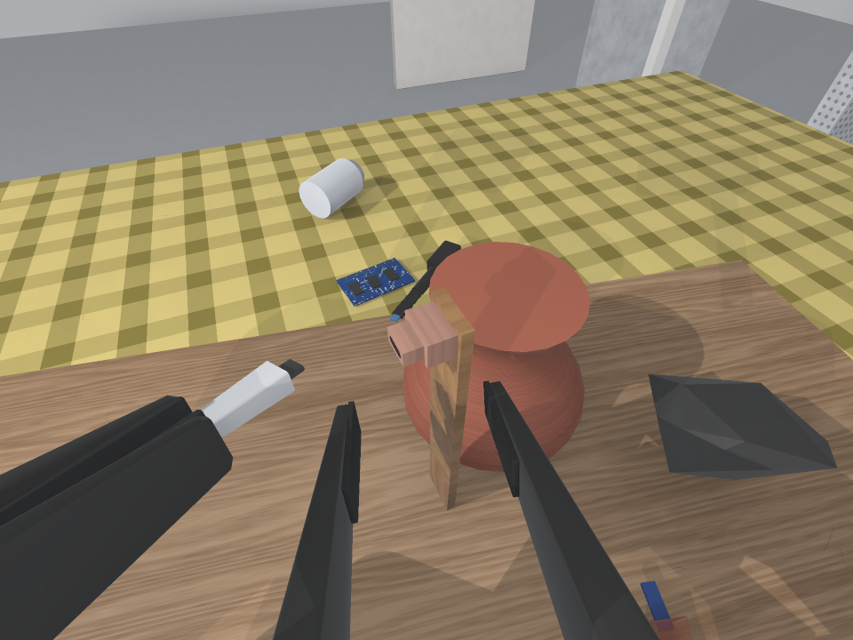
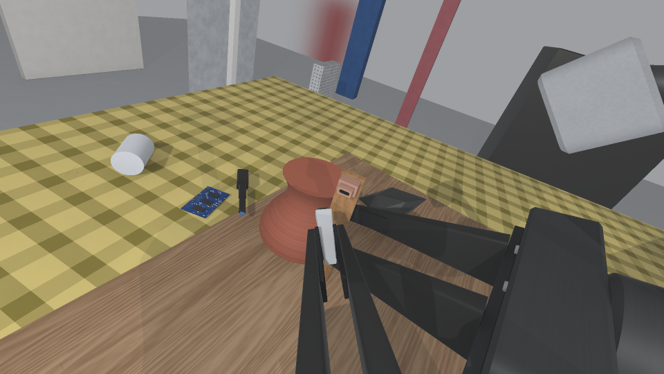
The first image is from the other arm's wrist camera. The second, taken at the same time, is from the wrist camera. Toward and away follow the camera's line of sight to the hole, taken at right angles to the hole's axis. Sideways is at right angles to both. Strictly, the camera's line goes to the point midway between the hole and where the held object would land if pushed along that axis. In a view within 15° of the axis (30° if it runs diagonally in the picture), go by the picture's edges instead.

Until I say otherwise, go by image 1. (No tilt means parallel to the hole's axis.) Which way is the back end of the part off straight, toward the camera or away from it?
Toward the camera, by 22°.

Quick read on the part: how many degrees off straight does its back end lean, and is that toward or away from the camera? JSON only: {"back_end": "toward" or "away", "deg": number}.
{"back_end": "toward", "deg": 22}

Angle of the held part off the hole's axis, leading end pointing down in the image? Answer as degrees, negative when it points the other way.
-15

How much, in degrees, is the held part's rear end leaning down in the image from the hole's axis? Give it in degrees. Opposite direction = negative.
15

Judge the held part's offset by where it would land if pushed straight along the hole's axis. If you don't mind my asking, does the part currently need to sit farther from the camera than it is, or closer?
closer

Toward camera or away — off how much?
4 mm away from the camera.

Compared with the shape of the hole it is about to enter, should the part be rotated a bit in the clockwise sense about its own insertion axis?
Yes

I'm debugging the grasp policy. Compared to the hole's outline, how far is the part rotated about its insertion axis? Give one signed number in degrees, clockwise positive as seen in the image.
-17°
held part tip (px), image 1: (297, 364)
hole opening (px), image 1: (395, 346)
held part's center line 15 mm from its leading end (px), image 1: (248, 397)
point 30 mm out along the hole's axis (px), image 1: (287, 385)
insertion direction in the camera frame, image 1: [0.90, -0.32, 0.29]
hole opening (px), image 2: (344, 192)
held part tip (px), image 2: (322, 208)
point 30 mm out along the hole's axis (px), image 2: (329, 215)
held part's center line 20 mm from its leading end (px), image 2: (325, 228)
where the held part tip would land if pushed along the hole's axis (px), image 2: (336, 189)
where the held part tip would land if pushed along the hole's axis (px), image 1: (387, 333)

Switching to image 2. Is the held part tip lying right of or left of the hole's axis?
left

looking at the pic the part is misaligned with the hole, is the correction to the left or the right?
to the right
